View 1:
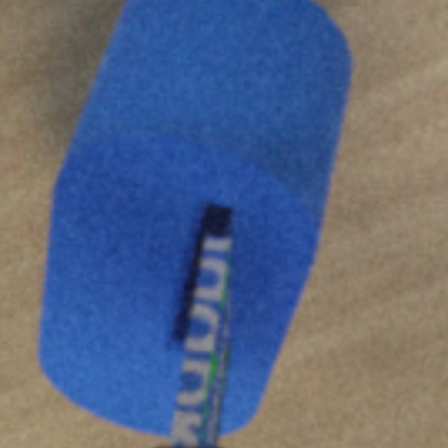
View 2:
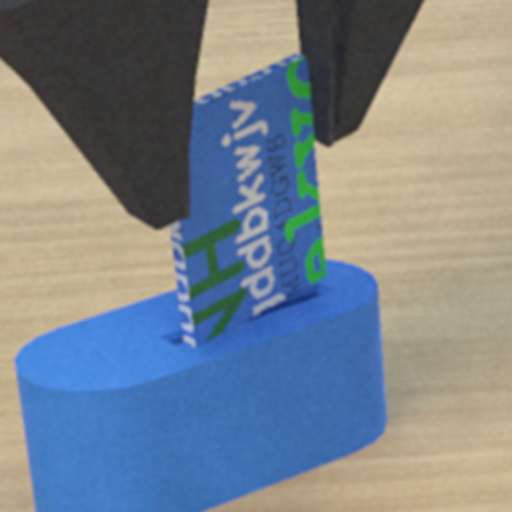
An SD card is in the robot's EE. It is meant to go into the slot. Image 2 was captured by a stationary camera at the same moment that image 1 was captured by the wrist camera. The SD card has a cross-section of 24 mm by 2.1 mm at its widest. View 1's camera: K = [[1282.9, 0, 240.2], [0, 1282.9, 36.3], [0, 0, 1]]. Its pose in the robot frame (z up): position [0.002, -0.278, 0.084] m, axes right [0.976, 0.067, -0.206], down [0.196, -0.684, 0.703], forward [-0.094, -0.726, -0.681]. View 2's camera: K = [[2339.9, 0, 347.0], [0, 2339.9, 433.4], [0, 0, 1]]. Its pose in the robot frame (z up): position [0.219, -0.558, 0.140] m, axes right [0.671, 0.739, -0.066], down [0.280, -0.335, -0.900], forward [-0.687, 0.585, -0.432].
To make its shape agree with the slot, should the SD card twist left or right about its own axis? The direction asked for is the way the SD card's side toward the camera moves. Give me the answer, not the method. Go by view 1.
Right

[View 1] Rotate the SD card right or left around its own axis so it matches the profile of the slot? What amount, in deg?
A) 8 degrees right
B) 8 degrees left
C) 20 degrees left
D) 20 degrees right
A

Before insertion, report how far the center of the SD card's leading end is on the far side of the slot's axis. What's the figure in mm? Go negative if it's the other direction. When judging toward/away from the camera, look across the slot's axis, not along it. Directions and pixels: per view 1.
+0.1

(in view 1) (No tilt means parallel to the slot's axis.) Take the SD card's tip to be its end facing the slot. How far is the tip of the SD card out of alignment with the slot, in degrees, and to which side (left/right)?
5 degrees, left

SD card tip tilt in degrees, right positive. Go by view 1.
-5

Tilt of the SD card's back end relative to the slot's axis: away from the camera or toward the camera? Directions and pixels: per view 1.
Away

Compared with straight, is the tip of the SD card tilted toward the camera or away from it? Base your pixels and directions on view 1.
The tip is tilted 4° toward the camera.
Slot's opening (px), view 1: (198, 284)
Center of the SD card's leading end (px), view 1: (219, 302)
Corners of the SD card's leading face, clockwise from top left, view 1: (206, 234), (231, 237), (230, 360), (209, 357)
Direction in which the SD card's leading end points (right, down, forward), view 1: [0.14, -0.77, 0.62]
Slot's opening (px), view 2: (248, 313)
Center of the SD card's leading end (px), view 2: (257, 309)
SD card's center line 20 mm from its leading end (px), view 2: (242, 172)
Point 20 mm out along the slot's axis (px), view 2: (235, 171)
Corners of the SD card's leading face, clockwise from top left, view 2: (184, 343), (316, 272), (327, 277), (195, 348)
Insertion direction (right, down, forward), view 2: [0.07, 0.90, 0.43]
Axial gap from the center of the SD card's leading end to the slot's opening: 1.2 mm
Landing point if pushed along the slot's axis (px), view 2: (258, 318)
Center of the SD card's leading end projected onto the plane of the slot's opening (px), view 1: (222, 291)

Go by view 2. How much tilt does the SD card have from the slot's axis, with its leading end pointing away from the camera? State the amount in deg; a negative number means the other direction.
+6

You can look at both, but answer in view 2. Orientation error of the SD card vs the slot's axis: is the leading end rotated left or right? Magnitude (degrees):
1 degree right

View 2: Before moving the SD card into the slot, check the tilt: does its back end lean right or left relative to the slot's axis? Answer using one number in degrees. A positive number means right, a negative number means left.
-1
